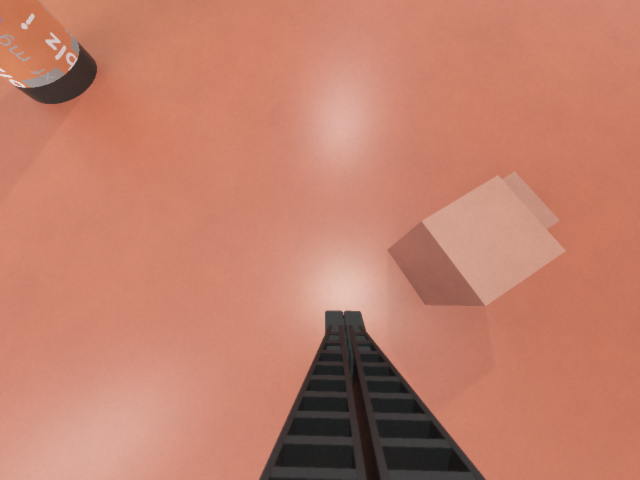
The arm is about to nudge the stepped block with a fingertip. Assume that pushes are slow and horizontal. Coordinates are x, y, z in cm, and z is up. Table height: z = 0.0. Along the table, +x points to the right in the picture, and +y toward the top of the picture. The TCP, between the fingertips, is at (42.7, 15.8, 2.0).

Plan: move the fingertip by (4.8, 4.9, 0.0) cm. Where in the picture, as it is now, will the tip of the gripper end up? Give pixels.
(424, 233)

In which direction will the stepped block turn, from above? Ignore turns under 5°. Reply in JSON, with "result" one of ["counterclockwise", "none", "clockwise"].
{"result": "clockwise"}

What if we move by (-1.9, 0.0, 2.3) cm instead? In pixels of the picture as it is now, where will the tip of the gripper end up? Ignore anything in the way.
(304, 325)

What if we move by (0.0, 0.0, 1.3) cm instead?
(345, 323)
